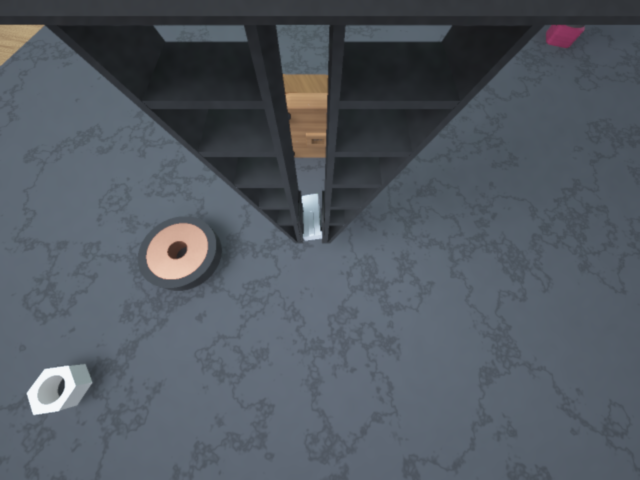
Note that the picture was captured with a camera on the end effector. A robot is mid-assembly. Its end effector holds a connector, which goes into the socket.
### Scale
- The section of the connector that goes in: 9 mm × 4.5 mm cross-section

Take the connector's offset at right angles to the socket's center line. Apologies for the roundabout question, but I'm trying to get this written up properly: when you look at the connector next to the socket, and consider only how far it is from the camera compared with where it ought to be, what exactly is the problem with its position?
It's too close to the camera
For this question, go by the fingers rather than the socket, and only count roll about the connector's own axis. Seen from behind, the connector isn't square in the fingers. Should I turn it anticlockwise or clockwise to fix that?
clockwise
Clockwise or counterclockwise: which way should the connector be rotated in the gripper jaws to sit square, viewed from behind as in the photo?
Clockwise
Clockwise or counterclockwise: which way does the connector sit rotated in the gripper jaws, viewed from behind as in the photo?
Counterclockwise
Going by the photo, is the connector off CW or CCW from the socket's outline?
It's off 12.9° CCW.
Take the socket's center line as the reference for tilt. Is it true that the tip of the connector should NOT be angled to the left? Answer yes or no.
yes
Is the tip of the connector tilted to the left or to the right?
The tip is tilted to the left.
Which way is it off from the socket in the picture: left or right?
Left
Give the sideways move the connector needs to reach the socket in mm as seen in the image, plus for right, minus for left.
+4.9 mm
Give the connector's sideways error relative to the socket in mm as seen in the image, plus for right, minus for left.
-4.9 mm
